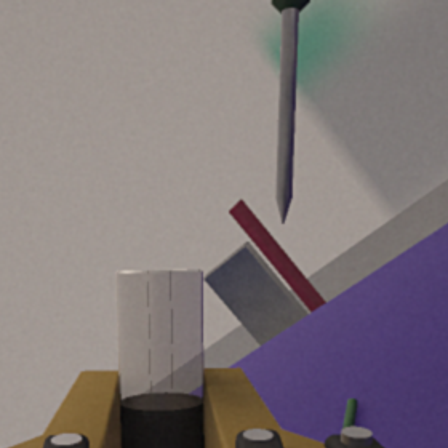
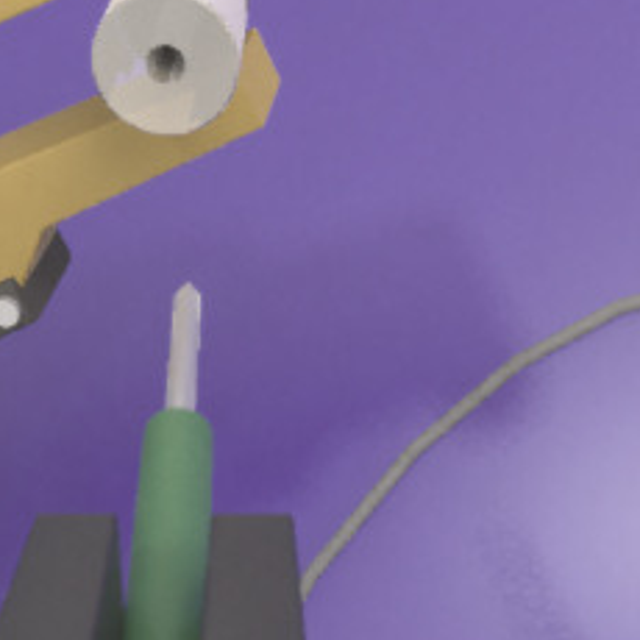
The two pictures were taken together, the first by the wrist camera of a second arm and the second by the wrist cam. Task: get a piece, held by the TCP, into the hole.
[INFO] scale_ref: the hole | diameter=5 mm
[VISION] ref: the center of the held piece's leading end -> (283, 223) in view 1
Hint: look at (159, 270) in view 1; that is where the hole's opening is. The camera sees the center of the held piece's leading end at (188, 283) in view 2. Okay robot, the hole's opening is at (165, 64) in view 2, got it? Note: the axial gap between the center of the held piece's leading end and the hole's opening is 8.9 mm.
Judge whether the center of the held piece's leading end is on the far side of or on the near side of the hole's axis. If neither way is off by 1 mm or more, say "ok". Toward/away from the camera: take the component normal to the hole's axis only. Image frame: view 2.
far side
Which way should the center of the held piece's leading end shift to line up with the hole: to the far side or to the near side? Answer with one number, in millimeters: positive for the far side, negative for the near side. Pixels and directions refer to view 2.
-25
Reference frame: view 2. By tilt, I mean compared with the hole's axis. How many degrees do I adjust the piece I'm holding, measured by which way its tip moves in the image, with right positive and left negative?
2°
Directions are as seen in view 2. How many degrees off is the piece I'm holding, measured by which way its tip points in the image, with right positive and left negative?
-2°
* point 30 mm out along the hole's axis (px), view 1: (156, 124)
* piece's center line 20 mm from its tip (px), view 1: (286, 119)
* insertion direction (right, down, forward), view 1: [0.02, 0.99, 0.16]
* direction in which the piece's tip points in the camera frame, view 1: [-0.01, 0.99, 0.13]
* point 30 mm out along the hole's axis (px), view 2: (144, 136)
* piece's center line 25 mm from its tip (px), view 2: (182, 369)
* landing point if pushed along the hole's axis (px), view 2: (192, 258)
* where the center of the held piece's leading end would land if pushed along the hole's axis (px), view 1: (282, 268)
